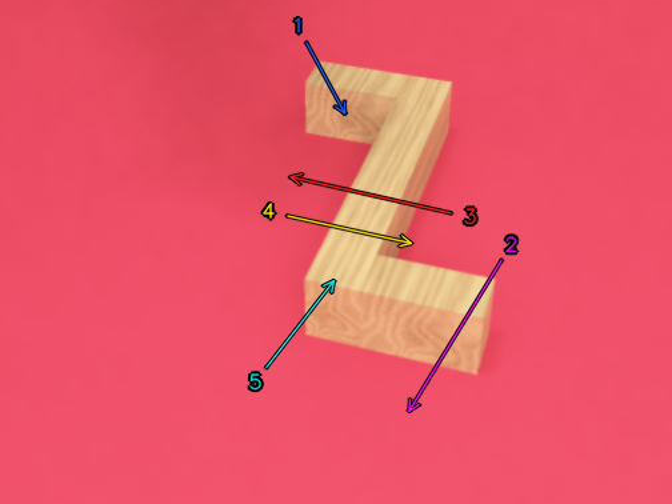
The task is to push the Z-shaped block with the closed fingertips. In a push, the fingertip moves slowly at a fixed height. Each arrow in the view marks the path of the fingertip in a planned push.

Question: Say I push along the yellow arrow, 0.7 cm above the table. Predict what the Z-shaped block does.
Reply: It slides, and turns counterclockwise by about 20° (seen from above).
